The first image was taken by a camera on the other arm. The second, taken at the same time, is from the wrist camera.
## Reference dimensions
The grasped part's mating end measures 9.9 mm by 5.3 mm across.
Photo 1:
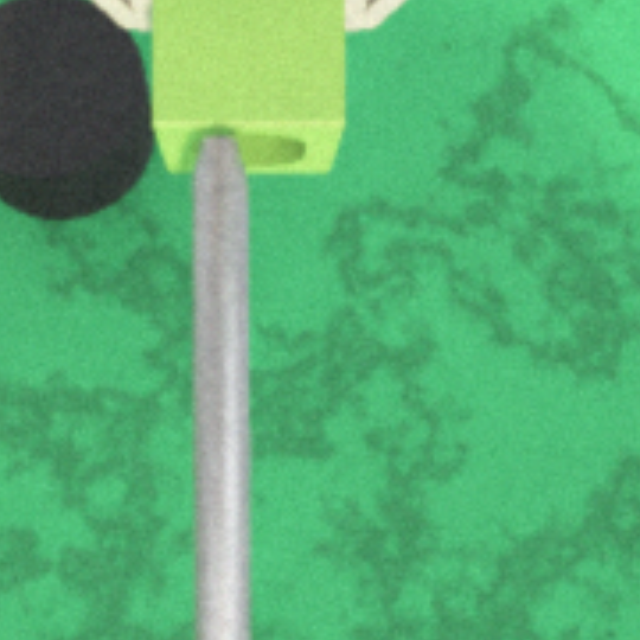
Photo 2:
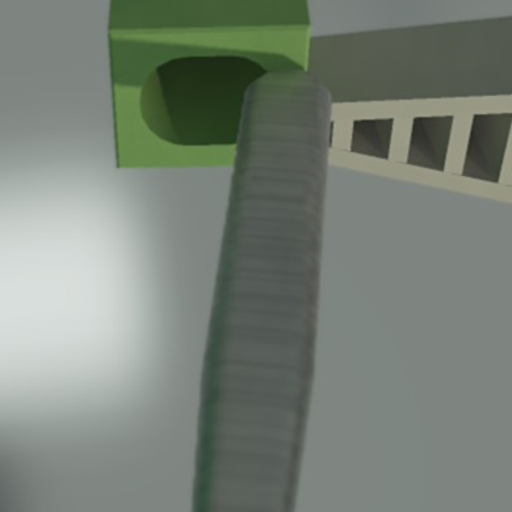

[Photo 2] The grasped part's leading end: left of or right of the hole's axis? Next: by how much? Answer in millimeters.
Right, 10 mm
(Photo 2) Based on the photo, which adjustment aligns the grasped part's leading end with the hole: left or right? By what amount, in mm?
Left, 10 mm
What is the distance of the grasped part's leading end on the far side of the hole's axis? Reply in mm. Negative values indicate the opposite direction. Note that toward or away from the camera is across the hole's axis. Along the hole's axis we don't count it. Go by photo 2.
-2
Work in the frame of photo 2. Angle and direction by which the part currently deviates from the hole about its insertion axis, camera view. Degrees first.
2° clockwise
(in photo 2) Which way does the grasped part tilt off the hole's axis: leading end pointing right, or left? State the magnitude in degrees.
Right, 7 degrees
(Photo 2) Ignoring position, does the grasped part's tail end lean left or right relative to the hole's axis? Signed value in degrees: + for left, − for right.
7
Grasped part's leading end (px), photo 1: [218, 139]
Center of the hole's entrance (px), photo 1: [248, 151]
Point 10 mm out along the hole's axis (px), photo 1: [248, 247]
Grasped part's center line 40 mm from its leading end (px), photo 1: [221, 561]
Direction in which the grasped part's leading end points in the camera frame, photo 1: [-0.01, -1.00, 0.02]
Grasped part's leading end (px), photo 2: [289, 81]
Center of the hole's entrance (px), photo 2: [208, 102]
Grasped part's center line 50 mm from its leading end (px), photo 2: [256, 386]
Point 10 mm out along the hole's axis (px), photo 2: [209, 150]
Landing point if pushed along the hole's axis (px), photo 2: [289, 78]
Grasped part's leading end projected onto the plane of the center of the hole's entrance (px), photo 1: [218, 130]
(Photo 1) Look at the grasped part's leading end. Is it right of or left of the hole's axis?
Left
